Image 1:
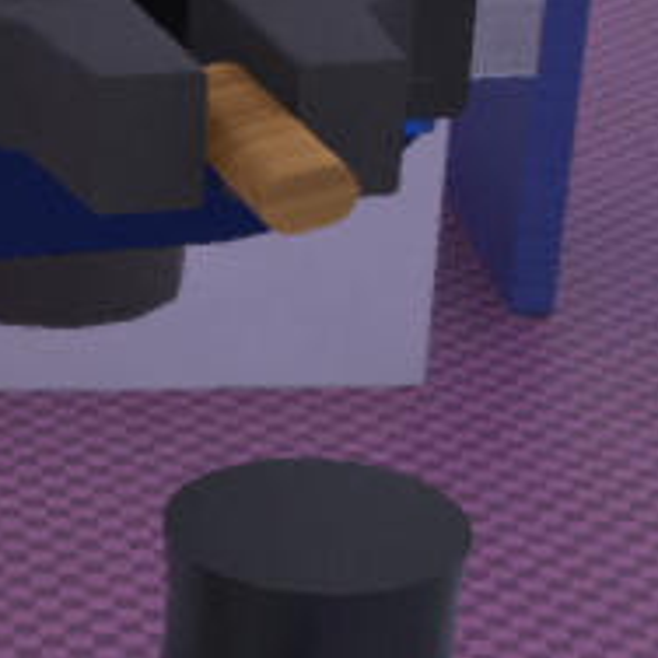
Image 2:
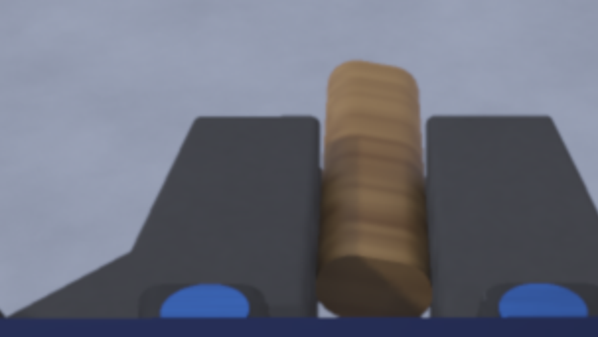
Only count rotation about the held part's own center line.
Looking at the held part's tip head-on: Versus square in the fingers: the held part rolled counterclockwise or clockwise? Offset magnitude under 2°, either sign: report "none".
counterclockwise
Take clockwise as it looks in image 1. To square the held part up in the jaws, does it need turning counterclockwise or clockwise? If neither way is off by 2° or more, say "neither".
clockwise
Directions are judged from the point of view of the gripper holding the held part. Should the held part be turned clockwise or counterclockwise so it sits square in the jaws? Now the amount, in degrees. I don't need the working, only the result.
counterclockwise, 11.2°
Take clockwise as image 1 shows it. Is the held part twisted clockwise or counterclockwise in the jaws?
counterclockwise
